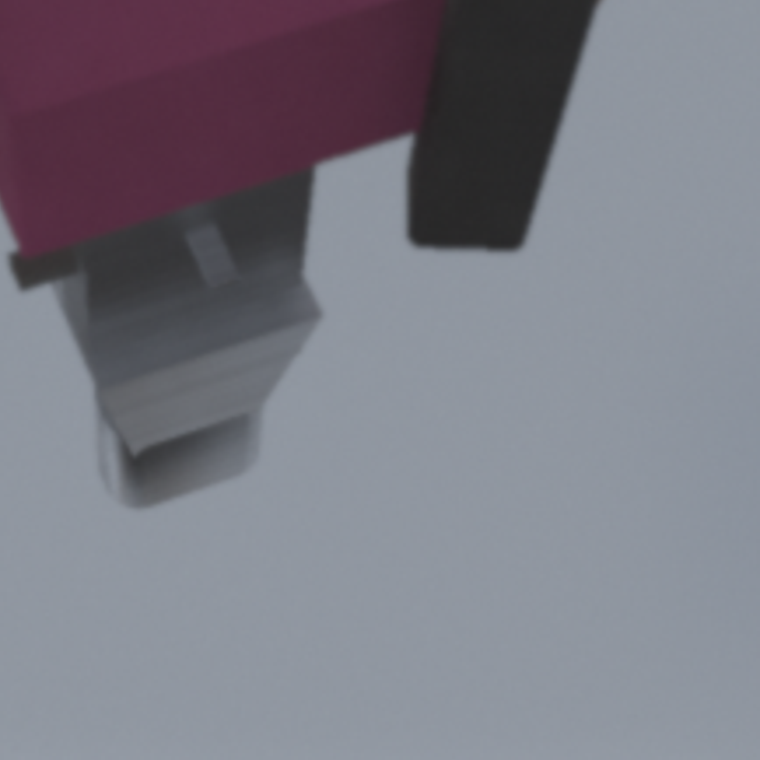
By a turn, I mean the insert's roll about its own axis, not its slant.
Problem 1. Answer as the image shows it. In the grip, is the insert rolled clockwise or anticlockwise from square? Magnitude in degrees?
anticlockwise, 23°
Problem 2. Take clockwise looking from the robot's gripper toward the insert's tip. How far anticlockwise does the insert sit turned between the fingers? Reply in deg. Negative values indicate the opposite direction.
23
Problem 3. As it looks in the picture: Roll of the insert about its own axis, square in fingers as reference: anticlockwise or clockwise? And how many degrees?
anticlockwise, 23°
